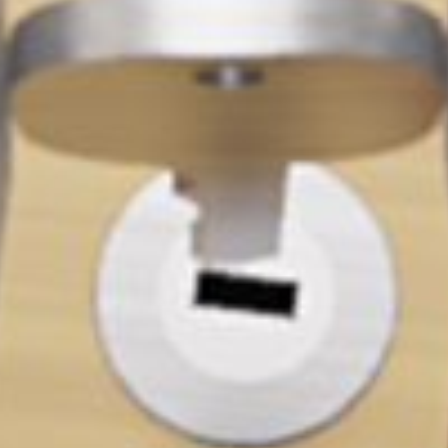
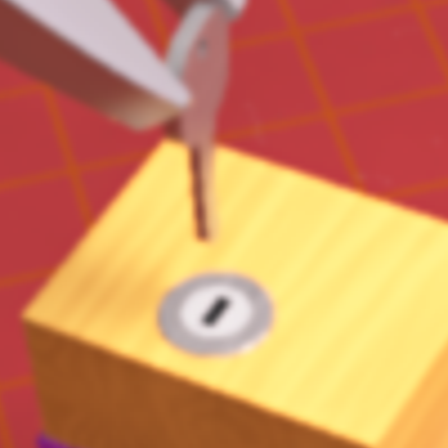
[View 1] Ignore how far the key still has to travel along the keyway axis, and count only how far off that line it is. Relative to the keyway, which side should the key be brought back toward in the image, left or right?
Right

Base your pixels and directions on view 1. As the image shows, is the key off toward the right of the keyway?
No

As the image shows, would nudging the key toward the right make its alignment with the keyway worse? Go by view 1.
No

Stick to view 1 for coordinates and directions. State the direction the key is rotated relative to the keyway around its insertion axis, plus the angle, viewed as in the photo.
counterclockwise, 8°

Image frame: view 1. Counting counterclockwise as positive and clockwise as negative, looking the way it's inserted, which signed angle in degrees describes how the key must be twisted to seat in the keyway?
-8°
